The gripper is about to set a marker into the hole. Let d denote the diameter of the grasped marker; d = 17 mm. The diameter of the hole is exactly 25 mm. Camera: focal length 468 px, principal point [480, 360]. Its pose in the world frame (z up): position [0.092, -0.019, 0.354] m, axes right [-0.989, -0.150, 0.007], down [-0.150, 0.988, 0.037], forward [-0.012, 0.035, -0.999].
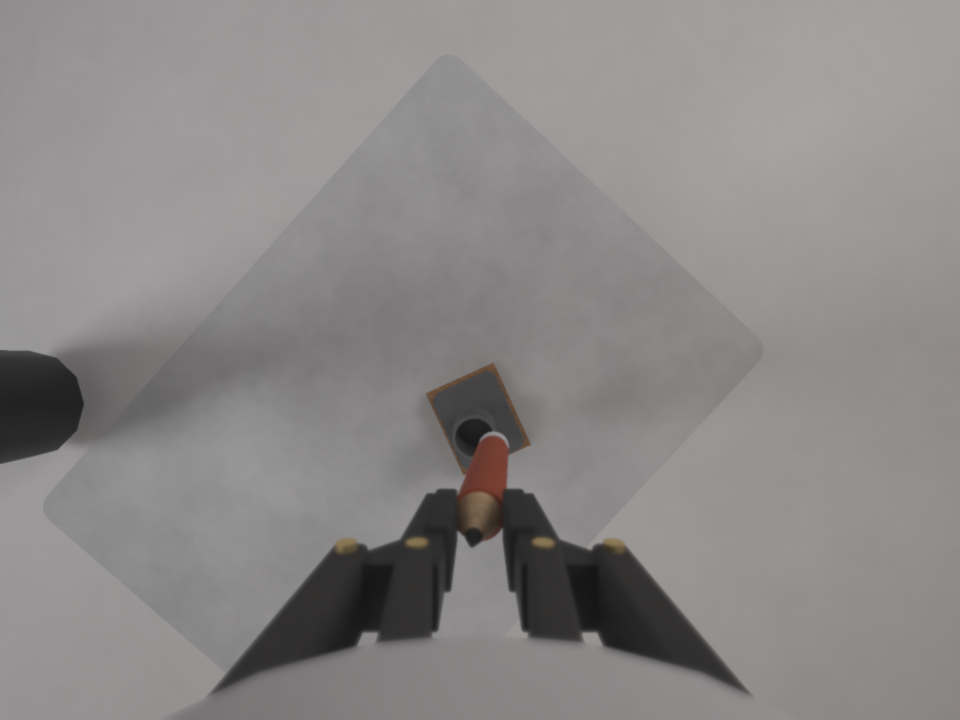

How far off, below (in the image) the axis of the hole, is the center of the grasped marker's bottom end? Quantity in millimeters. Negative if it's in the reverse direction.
-2.5

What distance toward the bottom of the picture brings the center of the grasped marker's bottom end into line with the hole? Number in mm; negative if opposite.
2.5

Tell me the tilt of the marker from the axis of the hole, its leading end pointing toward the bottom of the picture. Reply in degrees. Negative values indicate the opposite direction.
2

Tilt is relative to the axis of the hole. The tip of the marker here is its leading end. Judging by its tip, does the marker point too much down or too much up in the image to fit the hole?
down

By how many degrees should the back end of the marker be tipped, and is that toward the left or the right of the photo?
4°, toward the right.
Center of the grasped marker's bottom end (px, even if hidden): [493, 446]
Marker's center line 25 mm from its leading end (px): [491, 455]
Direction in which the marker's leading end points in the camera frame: [0.07, 0.00, 1.00]
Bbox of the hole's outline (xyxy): [455, 418, 493, 456]

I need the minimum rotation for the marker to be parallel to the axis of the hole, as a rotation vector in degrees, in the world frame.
[-1, -5, 0]

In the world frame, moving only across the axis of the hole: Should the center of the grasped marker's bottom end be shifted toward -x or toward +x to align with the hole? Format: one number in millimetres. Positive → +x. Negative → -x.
10.6
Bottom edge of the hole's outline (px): [474, 456]

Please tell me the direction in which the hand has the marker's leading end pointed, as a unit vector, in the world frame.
[-0.08, 0.02, -1.00]
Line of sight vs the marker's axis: 11 degrees
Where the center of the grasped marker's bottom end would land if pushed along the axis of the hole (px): [491, 433]
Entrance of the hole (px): [474, 437]
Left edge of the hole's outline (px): [455, 437]
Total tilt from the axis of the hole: 5 degrees
